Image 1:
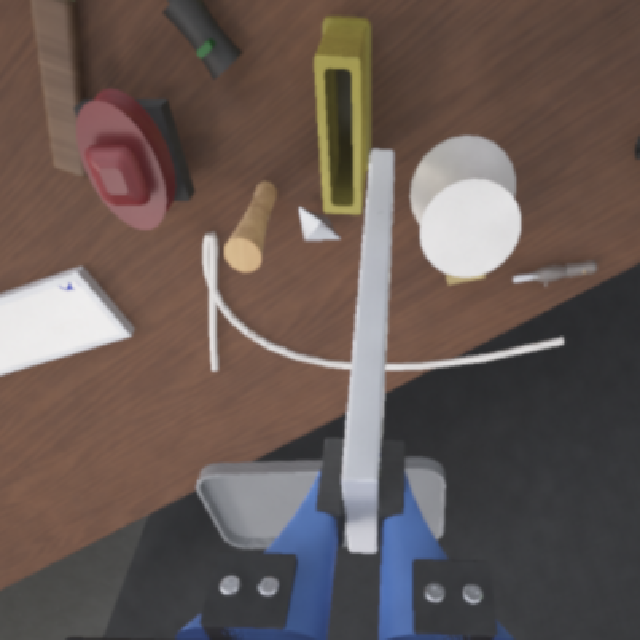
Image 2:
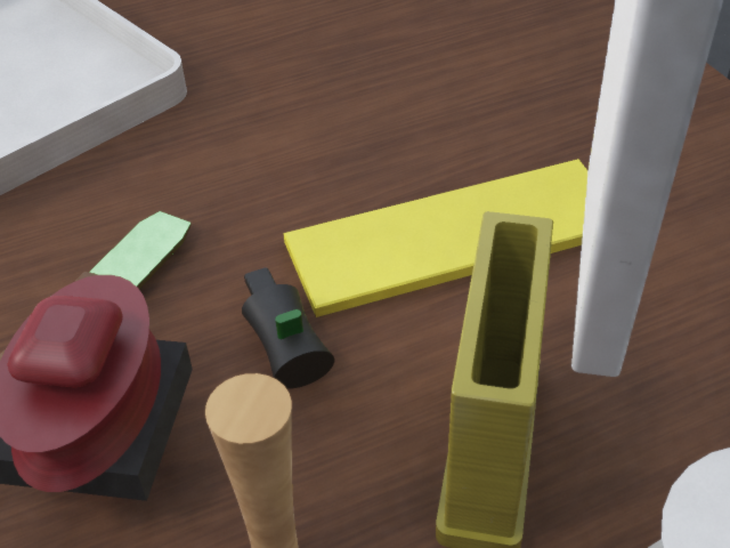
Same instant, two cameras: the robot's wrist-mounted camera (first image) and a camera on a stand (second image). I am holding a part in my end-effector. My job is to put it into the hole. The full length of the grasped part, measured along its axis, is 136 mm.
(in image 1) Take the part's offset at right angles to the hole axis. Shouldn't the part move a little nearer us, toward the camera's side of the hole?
Yes
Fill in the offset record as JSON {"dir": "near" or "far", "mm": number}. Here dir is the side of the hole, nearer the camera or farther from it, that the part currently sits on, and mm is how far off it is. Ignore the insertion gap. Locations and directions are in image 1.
{"dir": "far", "mm": 12.3}
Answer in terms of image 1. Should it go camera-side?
Yes.
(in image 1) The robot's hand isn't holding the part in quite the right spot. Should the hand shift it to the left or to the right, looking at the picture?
It should shift it to the left.
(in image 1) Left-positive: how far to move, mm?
19.9 mm
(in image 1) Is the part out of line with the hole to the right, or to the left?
right
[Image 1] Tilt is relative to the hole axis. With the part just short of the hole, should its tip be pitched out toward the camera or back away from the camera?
Back away from the camera
